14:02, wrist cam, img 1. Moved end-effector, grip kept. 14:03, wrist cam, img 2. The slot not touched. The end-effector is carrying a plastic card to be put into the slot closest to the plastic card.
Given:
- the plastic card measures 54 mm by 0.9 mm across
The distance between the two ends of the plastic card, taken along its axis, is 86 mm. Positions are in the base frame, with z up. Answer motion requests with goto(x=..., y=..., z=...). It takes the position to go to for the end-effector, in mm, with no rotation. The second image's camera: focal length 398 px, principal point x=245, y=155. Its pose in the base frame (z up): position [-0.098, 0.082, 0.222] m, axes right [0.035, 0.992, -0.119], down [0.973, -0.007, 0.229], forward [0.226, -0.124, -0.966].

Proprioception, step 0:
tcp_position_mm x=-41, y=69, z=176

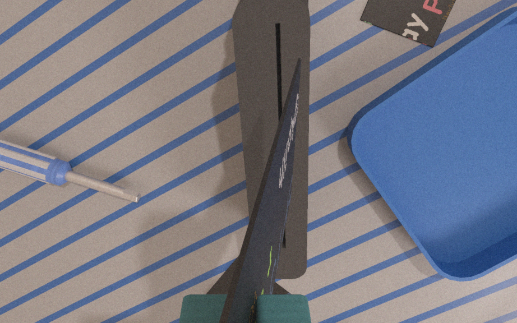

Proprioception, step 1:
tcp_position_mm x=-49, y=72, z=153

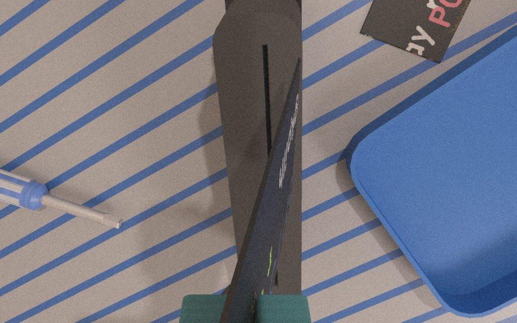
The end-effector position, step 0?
x=-41, y=69, z=176
